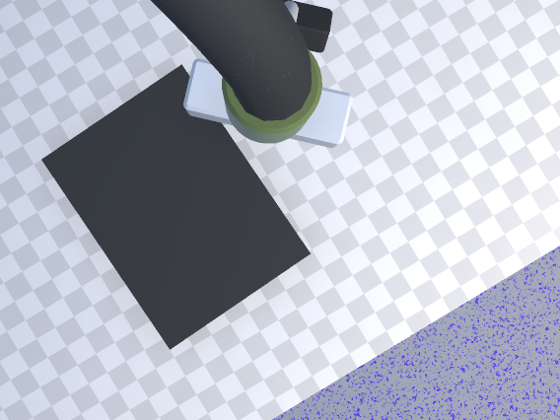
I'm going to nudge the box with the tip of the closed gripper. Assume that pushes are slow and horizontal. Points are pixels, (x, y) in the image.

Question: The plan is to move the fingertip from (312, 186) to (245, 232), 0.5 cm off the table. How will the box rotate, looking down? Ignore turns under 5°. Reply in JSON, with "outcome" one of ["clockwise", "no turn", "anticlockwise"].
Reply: {"outcome": "clockwise"}
